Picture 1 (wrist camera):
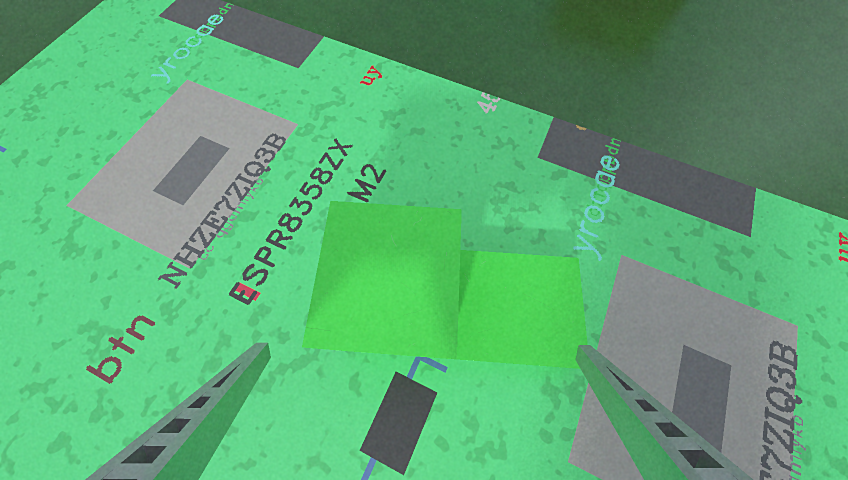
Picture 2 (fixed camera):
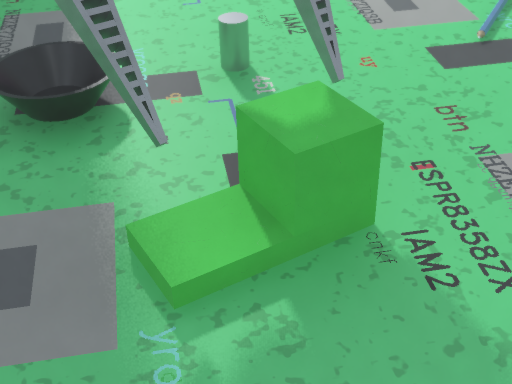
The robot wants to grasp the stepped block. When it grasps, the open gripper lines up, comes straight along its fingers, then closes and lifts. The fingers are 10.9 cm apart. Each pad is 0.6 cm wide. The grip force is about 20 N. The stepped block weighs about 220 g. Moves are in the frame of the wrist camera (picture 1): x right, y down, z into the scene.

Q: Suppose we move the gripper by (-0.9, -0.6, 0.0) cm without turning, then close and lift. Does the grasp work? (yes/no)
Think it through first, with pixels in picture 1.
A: Open fingertips: (243, 333) and (551, 335)
Their height above the table: 6.1 cm
Way in: clear.
The fingers overlap it by 0.7 cm from their tips.
Width at the pads: 5.2 cm
Once gripped, the pads press on it head-on.
Weight: about 220 g
Center of mass: (424, 294)
The pads can hold that.
Answer: yes

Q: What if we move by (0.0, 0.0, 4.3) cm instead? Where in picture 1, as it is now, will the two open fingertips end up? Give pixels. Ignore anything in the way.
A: (312, 319) and (534, 321)
